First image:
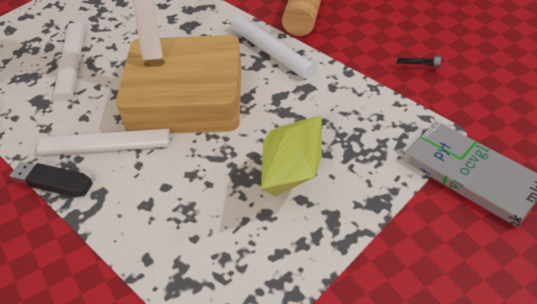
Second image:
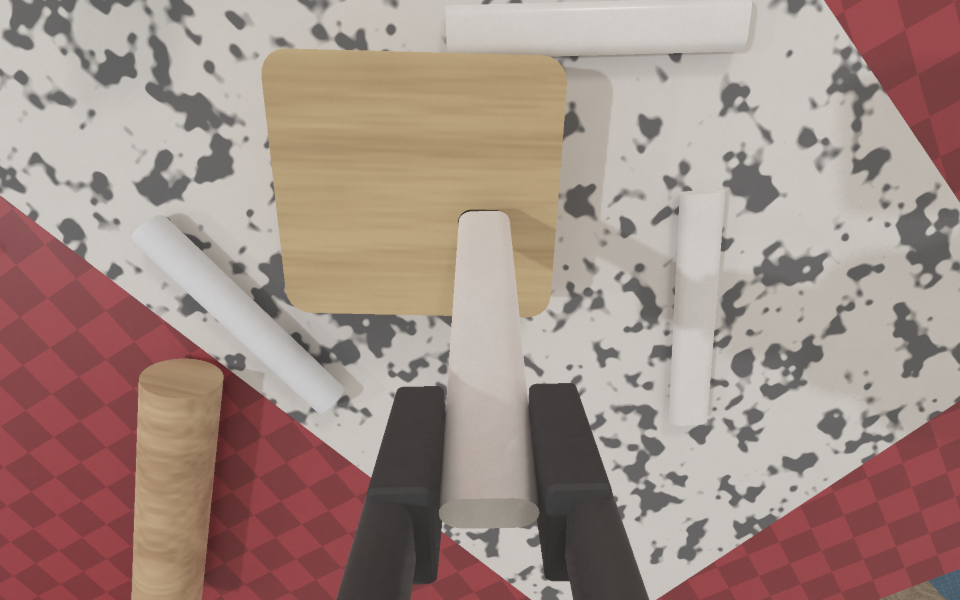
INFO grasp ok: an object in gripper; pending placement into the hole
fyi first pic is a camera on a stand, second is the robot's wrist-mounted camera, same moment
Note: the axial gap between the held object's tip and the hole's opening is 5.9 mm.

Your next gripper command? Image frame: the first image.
Tilt the object's tail end 4° to the left and 15° toward the viewer, pivoting on its leading end. Twist it 3° clockwise, as seen from its tail end. Move the object 1.4 mm away from the viewer. Then slide it straight in.
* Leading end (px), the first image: (152, 57)
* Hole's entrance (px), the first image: (154, 62)
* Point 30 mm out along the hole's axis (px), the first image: (145, 25)
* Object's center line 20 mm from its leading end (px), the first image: (147, 28)
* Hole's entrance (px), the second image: (483, 223)
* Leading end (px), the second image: (484, 223)
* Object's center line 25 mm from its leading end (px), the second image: (485, 275)
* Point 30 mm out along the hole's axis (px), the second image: (484, 253)
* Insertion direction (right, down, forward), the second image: [0.00, -0.35, 0.94]
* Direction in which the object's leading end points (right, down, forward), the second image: [0.00, -0.59, 0.81]
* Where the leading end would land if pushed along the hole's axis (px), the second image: (484, 218)
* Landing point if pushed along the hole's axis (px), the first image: (154, 64)
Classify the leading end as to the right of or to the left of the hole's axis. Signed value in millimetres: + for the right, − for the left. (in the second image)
0.1
